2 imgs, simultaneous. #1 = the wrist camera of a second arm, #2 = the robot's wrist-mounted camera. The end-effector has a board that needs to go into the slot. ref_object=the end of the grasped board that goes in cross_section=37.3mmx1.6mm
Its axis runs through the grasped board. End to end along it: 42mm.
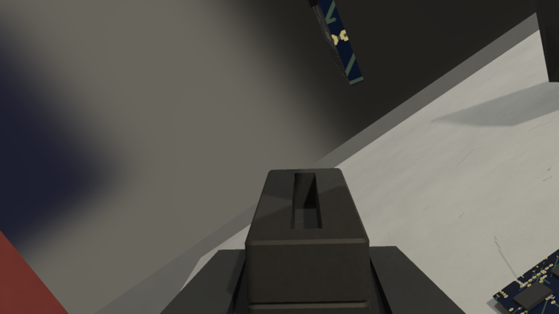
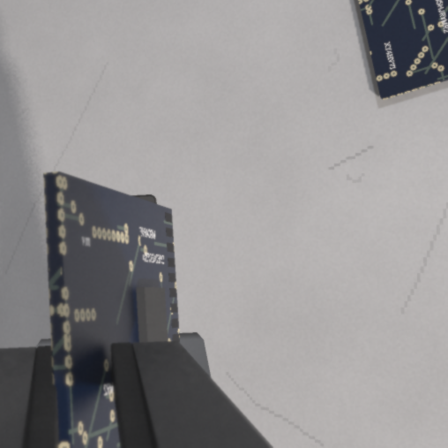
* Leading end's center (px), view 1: [345, 69]
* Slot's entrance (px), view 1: [305, 194]
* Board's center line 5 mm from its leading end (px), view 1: [333, 36]
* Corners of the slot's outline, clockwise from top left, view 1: [294, 173], [315, 172], [322, 228], [290, 229]
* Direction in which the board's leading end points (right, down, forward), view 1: [0.38, 0.90, 0.21]
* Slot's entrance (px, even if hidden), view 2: [122, 352]
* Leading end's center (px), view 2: [174, 347]
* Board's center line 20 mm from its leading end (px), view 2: [130, 357]
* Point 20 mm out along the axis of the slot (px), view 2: [127, 345]
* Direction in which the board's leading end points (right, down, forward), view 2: [0.40, 0.08, 0.91]
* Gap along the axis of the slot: 18.5 mm
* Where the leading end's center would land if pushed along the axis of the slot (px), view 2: [163, 354]
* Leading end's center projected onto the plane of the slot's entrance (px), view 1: [348, 194]
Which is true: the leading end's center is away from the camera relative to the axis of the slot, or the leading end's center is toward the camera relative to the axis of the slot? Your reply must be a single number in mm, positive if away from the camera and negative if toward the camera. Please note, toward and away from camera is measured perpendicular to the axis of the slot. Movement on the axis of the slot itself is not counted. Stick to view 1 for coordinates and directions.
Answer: -0.3
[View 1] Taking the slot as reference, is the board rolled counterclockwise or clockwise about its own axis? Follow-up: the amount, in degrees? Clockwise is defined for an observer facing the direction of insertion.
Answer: 1.0° clockwise
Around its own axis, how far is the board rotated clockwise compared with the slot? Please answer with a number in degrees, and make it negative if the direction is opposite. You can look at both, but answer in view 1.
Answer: 1.0
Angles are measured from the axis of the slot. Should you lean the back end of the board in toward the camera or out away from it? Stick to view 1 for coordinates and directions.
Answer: away
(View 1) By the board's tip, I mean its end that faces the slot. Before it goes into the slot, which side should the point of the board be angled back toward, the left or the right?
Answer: It should be angled back toward the left.
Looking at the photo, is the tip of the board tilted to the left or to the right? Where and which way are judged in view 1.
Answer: To the right.
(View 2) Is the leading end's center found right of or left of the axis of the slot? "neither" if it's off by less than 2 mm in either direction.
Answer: Right
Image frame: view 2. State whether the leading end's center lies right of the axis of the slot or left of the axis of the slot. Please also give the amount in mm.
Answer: 6.4 mm right
